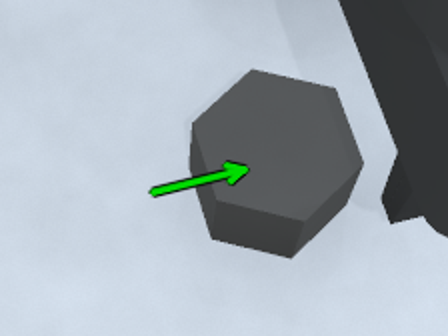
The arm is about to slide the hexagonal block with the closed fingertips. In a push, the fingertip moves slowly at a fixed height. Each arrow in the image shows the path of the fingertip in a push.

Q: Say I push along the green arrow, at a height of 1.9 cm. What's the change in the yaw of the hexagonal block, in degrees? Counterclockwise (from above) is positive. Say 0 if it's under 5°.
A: 0
